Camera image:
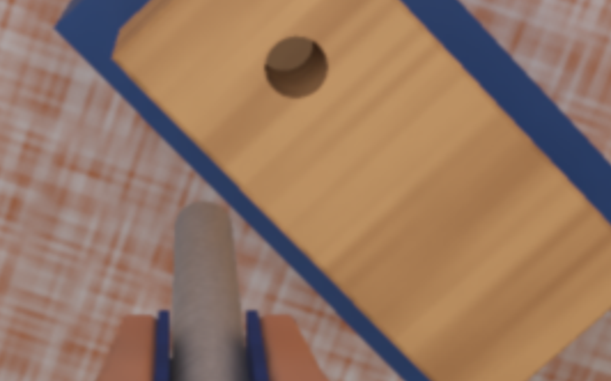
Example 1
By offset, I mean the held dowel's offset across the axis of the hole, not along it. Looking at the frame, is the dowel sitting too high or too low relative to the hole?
Too low
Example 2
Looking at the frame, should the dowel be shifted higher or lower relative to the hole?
Higher
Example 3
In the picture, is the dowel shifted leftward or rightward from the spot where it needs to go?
It's shifted leftward.
